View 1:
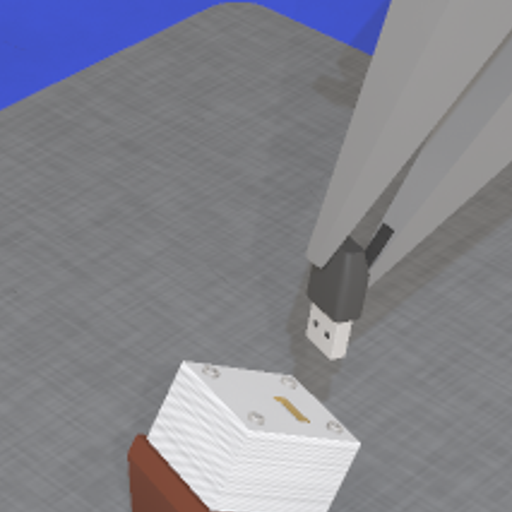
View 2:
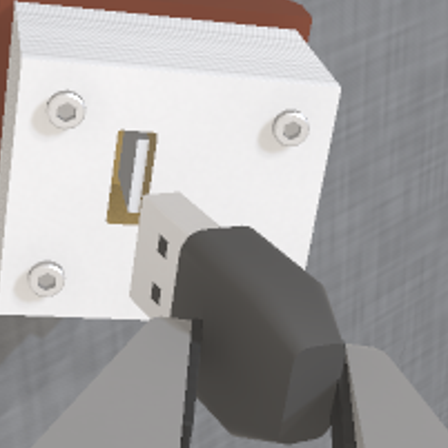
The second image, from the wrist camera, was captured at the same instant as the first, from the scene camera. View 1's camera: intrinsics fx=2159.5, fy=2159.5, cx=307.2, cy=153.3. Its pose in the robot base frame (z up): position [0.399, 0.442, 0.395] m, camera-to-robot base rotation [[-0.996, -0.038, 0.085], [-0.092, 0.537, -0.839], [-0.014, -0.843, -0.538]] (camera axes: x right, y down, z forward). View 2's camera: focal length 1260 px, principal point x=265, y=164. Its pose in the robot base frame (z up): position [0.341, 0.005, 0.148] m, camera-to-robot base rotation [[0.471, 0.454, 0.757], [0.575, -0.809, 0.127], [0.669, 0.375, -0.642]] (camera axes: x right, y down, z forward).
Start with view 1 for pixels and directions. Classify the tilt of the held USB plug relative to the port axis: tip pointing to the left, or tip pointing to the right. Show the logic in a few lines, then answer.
Tip at x=325, y=346
30 mm back along its center line: x=345, y=245
If it were straight, that would be at x=374, y=243
The difference has a component of 25.6 px to the left
At about 4.02 px/mm, that's 25.6 / 4.02 = 6.4 mm
Its rear end leans asin(6.4 / 30) = 12° that way, so its tip points to the right
Answer: Right

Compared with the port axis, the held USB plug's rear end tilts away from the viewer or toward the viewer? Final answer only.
Toward

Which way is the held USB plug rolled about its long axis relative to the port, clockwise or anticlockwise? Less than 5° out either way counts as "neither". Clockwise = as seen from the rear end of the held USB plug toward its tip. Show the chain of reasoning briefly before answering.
Across its tip, its midline runs from x=317, y=347 to x=332, y=344
Matched to the port, that would run from x=317, y=347 to x=332, y=344
So it's rolled about 0°
Answer: neither

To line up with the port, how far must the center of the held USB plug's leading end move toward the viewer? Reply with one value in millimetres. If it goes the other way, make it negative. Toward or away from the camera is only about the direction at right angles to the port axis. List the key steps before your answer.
View 1: tip at x=325, y=346, port at x=291, y=409
View 2: tip at x=153, y=244, port at x=131, y=178
Let g be the gap along the axis, d the offset away from view 1's camera, and s the offset to the right in view 1
s ≈ 0.7 mm
In view 1 it looks 18.0 mm out along the axis: 0.94 g + 0.34 d = 18.0
In view 2 it looks 0.3 mm across the axis (right is positive): -0.92 d - 0.39 s = 0.3
Solving: g = 19.4 mm, d = -0.6 mm
Answer: -0.6
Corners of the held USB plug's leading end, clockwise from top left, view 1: x=305, y=335, x=319, y=332, x=345, y=357, x=330, y=360
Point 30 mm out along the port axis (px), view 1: x=340, y=308
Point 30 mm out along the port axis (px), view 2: x=167, y=301
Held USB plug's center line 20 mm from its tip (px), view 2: x=250, y=335
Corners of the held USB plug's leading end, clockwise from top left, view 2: x=141, y=193, x=180, y=190, x=165, y=292, x=127, y=297
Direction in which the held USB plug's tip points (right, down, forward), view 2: [-0.52, -0.37, 0.77]
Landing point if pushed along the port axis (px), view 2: x=132, y=171
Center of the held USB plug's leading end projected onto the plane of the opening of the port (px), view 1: x=293, y=411
